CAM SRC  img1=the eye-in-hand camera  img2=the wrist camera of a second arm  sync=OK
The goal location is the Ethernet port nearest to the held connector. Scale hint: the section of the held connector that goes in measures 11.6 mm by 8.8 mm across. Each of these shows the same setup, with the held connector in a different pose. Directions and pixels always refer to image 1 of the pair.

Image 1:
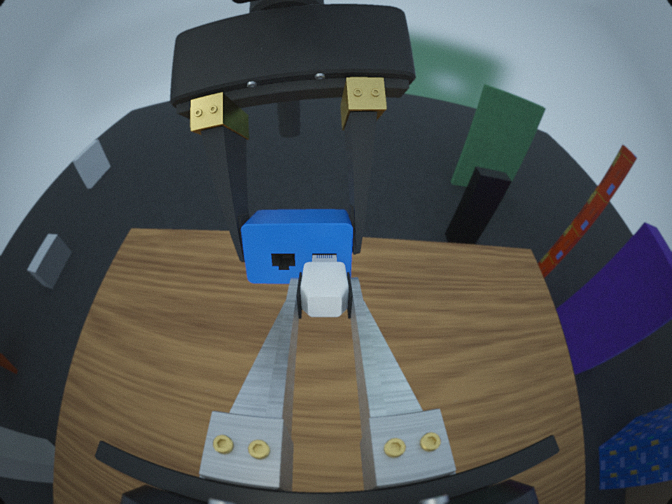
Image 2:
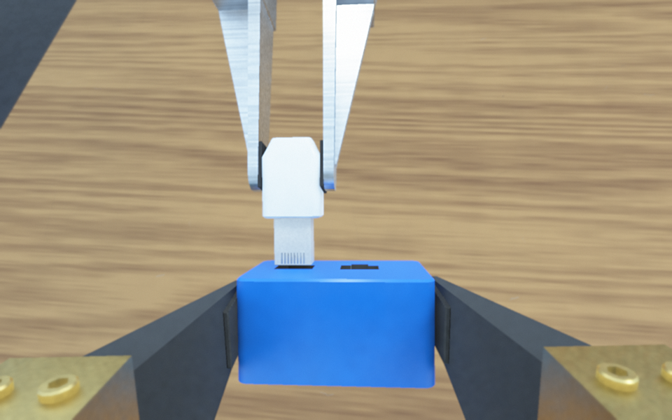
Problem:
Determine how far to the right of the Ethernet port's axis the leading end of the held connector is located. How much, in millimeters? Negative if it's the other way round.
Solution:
0.0
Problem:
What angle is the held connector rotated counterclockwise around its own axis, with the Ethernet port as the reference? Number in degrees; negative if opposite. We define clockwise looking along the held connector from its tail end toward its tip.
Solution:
0
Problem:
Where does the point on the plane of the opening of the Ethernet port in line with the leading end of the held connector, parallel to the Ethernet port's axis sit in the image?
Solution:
x=324, y=260
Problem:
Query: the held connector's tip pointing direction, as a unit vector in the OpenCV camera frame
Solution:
[-0.04, -0.39, 0.92]

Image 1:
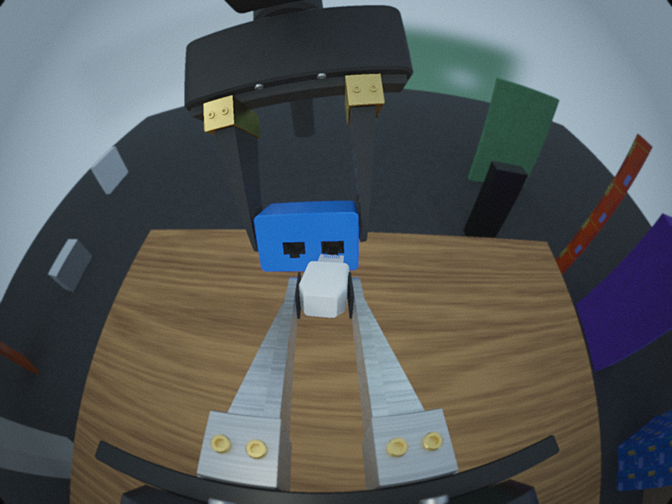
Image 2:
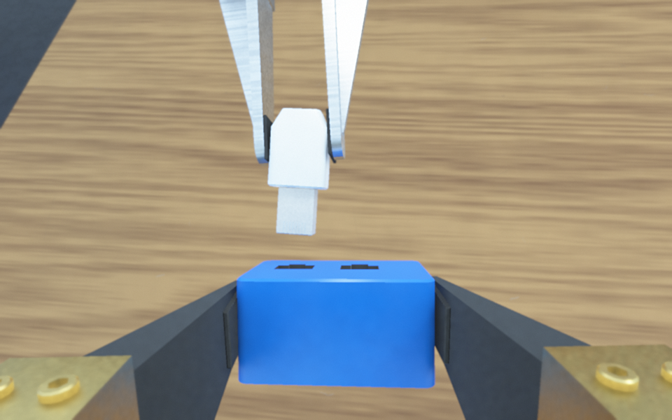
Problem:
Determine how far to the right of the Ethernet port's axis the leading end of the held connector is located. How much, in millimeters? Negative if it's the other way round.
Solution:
+0.3
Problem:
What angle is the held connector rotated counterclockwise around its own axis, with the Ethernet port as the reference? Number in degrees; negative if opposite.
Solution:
-3
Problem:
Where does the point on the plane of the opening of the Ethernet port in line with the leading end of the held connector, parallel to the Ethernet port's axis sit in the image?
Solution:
x=332, y=252
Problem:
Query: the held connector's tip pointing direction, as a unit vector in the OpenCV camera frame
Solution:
[0.09, -0.39, 0.92]

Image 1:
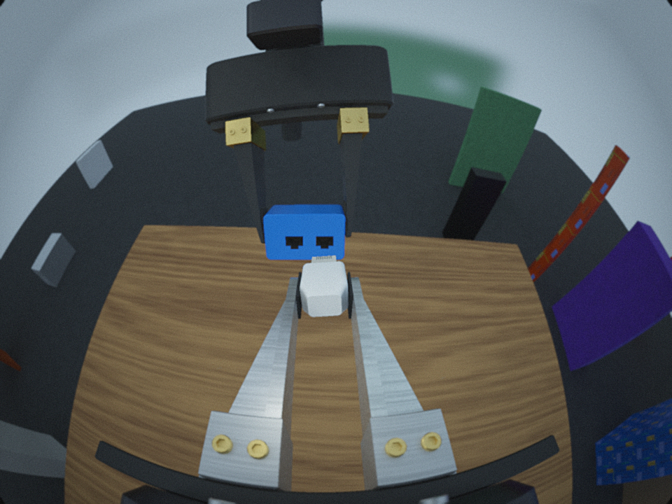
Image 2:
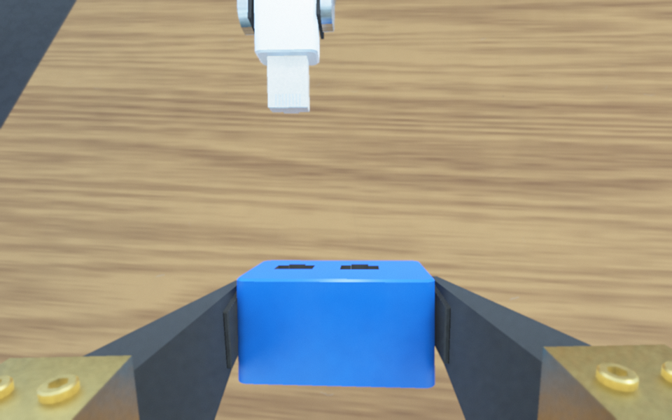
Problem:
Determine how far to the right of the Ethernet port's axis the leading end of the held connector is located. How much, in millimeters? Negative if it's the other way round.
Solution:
-0.2
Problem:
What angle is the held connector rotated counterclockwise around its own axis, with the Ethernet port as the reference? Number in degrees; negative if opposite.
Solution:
+4
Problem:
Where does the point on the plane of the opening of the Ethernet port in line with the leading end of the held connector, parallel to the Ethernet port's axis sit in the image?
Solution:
x=324, y=231
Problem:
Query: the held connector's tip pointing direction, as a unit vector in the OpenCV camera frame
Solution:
[-0.04, -0.36, 0.93]

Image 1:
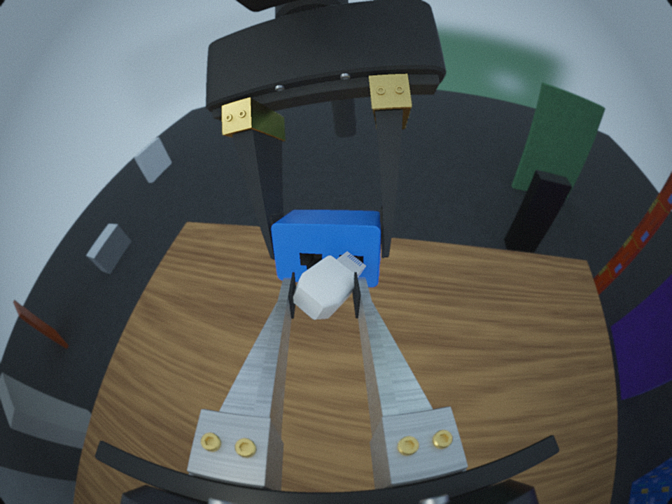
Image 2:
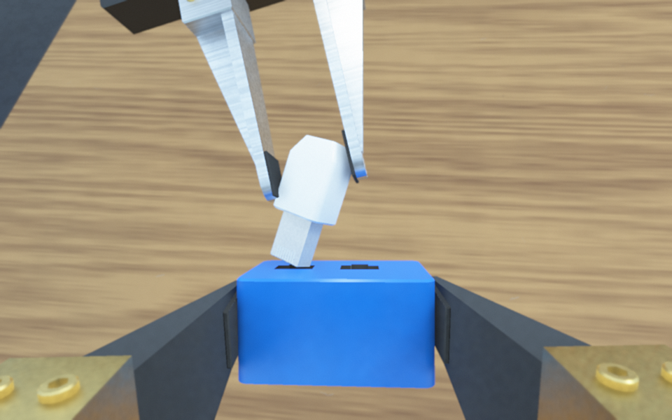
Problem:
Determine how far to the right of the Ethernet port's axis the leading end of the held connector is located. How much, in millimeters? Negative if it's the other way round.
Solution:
+1.3
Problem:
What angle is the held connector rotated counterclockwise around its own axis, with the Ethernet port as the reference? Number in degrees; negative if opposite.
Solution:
-29
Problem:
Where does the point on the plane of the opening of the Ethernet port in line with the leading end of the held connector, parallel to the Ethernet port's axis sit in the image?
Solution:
x=354, y=261
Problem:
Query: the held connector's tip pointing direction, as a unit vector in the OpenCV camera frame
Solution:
[0.49, -0.35, 0.80]
